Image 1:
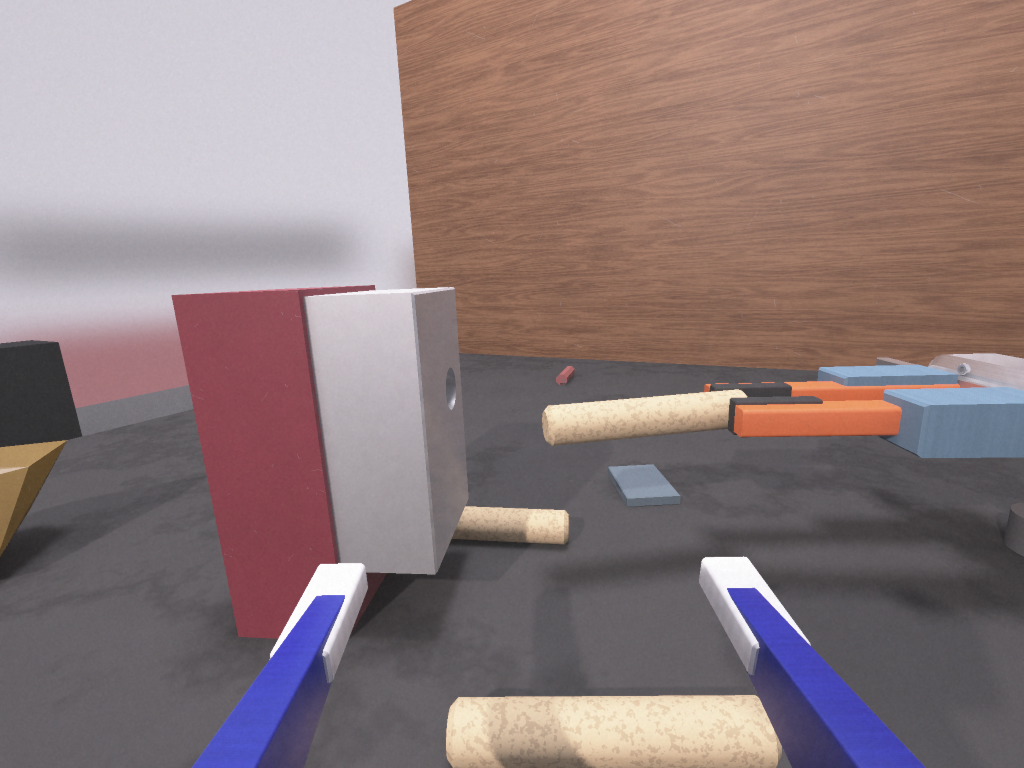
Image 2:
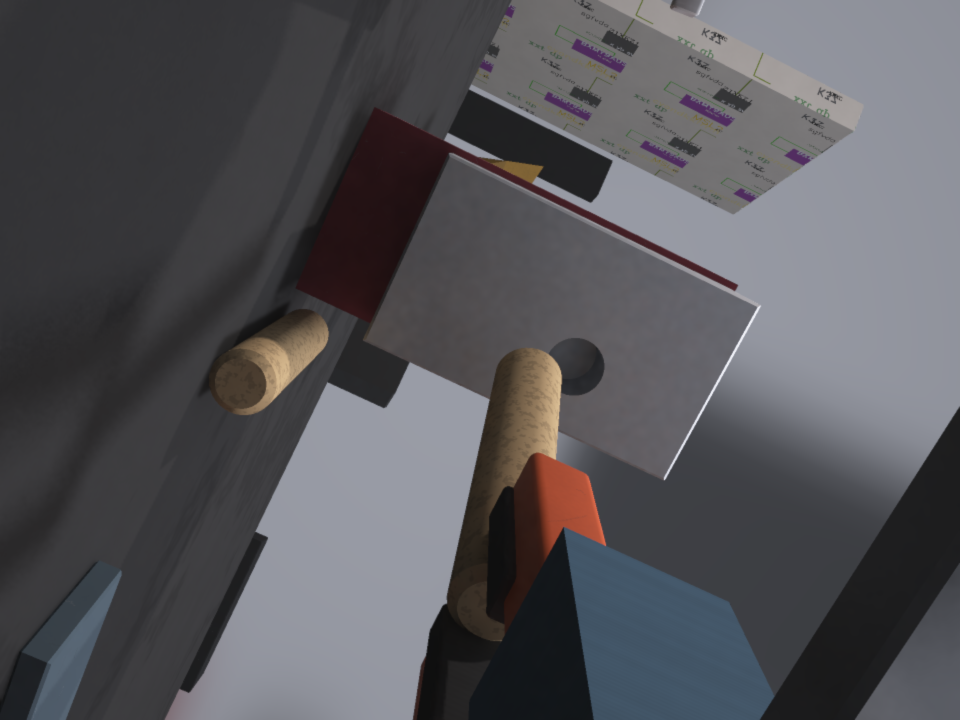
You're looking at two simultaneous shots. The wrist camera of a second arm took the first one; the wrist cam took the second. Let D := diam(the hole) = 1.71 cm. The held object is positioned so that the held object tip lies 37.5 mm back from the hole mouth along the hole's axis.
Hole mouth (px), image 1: (451,388)
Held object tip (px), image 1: (545,426)
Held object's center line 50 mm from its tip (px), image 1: (663,415)
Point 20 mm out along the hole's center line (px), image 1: (500,387)
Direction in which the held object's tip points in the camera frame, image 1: [-0.99, 0.08, -0.13]
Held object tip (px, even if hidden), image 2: (528,374)
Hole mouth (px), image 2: (574,367)
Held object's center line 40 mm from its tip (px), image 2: (516,460)
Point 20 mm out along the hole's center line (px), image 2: (581,383)
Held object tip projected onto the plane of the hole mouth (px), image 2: (523,344)
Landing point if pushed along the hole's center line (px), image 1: (454,426)

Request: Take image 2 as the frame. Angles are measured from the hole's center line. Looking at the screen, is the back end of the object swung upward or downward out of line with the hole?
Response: downward

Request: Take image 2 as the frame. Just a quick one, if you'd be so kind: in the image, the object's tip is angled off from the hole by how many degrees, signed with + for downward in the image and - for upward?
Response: -13°

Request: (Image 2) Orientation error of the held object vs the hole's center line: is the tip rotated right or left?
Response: Right

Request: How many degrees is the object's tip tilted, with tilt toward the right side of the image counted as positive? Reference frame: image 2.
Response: 6°

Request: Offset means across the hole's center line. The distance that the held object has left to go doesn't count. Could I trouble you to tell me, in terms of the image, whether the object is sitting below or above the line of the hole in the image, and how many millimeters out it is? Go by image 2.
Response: Above, 6.7 mm

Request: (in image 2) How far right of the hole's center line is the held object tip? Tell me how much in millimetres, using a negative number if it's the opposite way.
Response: -14.9
